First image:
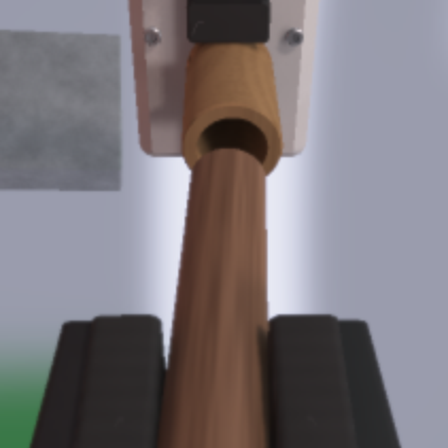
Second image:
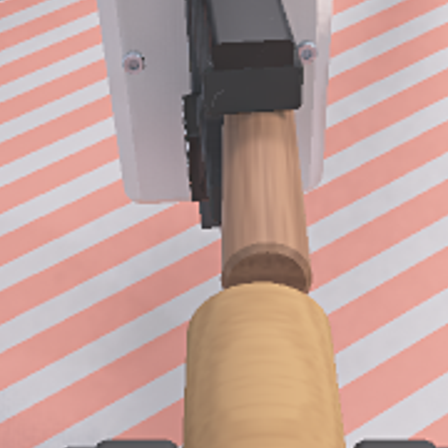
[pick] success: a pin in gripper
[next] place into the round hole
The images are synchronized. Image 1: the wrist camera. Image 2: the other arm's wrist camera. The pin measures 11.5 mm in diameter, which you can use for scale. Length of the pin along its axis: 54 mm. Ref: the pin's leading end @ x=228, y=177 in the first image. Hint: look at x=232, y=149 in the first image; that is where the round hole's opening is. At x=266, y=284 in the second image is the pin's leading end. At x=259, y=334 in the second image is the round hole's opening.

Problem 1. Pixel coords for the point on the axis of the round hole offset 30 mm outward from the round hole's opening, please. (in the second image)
x=252, y=185
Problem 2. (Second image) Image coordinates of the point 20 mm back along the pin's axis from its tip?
x=262, y=196
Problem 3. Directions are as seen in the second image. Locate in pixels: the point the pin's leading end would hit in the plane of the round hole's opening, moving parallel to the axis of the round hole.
x=269, y=339
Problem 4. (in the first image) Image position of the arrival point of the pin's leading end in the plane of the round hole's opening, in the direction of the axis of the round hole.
x=227, y=142
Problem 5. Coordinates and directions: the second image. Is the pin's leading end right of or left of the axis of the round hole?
Right
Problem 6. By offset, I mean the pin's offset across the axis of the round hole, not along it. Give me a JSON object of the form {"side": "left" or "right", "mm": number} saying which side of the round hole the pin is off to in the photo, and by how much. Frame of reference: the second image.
{"side": "right", "mm": 1}
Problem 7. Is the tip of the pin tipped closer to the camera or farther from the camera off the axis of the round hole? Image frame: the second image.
Closer
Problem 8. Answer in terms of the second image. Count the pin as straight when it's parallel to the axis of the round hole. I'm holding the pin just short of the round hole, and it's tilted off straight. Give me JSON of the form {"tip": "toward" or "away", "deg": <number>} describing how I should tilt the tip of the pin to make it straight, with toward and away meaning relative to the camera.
{"tip": "away", "deg": 3}
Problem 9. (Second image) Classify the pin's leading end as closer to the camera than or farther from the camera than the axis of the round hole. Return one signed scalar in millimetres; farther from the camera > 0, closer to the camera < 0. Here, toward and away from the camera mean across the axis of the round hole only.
1
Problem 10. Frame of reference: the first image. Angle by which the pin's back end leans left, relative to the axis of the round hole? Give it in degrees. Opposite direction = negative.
3
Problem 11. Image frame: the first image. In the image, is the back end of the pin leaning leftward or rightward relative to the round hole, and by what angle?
Leftward, 3°
